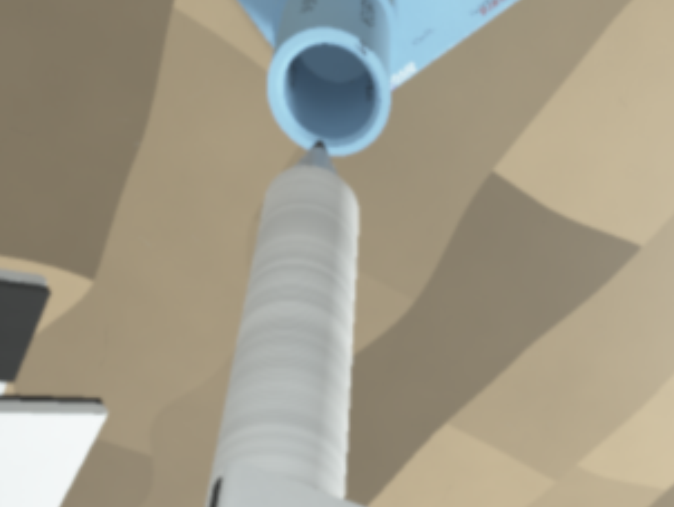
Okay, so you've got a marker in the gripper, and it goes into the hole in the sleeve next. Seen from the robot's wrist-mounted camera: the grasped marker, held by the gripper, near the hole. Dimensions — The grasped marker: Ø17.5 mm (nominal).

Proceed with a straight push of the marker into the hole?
Yes. It's lined up and straight, so guide it straight in.

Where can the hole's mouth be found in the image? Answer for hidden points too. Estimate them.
[329, 95]

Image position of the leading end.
[319, 144]

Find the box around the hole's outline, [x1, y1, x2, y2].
[282, 45, 375, 141]

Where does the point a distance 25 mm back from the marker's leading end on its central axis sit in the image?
[312, 208]

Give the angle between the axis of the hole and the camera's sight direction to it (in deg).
23.8

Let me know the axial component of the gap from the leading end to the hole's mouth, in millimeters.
22.0

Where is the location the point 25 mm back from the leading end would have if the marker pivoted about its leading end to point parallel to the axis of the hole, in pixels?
[311, 209]

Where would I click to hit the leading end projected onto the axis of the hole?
[323, 143]

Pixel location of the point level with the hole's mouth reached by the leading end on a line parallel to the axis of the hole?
[325, 96]
